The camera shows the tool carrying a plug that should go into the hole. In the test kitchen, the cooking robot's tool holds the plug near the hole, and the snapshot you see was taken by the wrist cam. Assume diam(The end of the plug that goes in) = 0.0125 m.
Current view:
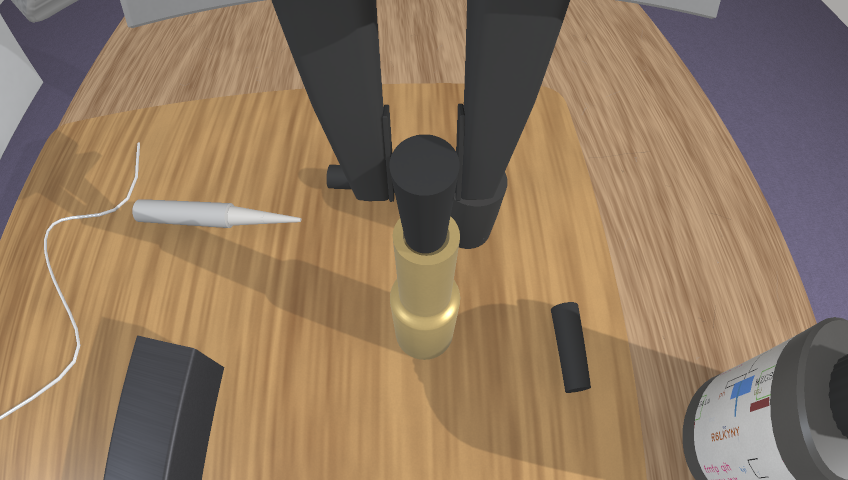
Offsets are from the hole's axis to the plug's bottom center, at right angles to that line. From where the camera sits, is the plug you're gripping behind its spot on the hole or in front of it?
In front
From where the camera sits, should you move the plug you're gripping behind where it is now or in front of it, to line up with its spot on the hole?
Behind
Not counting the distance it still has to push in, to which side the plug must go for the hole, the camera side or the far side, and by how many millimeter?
To the far side, 1.2 mm.
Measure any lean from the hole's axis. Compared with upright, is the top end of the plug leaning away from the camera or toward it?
toward
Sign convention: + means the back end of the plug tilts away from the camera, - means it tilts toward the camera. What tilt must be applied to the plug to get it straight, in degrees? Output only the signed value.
+11.6
